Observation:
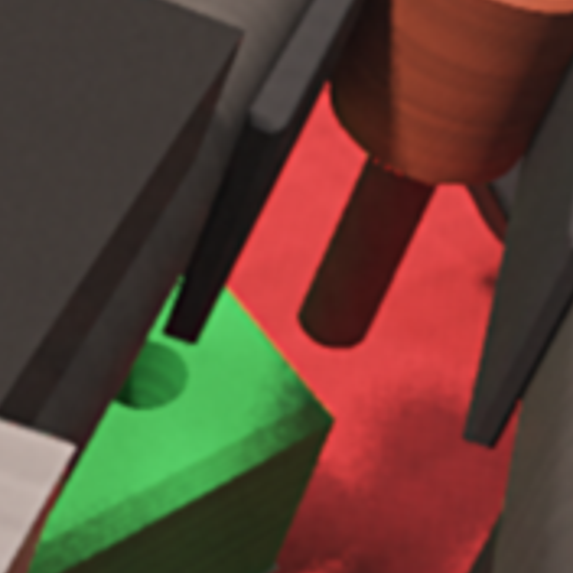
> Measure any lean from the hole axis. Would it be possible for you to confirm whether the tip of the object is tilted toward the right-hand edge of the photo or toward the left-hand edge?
It is tilted toward the left-hand edge.
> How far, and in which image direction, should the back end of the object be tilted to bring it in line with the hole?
2° to the left
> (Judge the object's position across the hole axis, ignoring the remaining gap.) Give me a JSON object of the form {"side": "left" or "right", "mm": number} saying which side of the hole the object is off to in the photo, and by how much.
{"side": "right", "mm": 11}
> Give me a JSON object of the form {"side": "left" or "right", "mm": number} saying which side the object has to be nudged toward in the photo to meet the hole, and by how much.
{"side": "left", "mm": 11}
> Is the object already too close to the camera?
Yes
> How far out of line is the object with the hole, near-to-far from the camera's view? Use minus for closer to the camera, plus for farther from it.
-2 mm
